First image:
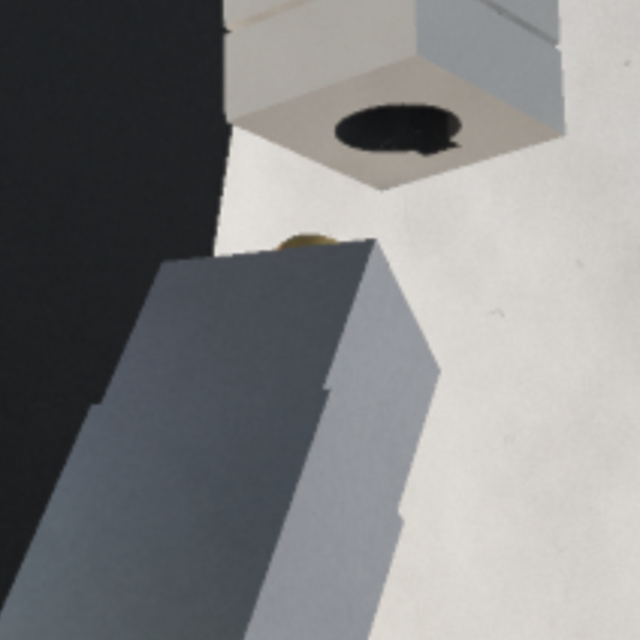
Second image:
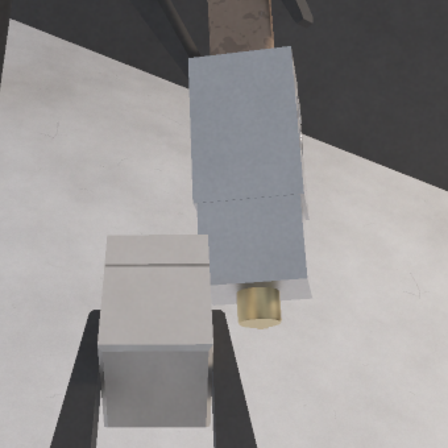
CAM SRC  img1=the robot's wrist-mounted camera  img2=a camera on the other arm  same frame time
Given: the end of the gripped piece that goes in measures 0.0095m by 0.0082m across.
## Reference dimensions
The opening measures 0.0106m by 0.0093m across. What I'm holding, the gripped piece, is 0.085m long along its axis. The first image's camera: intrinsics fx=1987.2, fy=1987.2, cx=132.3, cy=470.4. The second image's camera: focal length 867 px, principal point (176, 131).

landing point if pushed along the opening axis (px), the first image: (319, 237)
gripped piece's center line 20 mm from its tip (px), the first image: (253, 445)
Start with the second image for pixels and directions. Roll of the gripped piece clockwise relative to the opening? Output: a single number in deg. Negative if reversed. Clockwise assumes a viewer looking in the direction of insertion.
12
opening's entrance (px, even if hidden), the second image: (158, 276)
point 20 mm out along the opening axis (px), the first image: (407, 390)
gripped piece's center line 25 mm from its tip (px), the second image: (251, 197)
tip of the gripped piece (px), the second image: (259, 323)
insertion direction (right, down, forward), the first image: [0.00, -0.97, 0.22]
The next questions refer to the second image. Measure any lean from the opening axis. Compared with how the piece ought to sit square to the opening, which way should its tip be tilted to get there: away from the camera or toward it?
Toward it
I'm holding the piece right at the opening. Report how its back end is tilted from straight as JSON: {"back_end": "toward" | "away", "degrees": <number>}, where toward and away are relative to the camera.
{"back_end": "toward", "degrees": 29}
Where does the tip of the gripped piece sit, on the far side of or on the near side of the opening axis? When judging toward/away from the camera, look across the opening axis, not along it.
far side
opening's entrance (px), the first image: (397, 128)
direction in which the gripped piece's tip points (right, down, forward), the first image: [0.31, -0.77, 0.56]
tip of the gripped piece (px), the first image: (319, 266)
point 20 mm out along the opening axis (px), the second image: (159, 201)
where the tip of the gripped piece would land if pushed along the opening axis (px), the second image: (261, 334)
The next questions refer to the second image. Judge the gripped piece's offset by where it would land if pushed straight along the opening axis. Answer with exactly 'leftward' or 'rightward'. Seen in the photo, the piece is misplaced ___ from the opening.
rightward
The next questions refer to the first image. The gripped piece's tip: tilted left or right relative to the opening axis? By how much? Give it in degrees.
right, 16 degrees
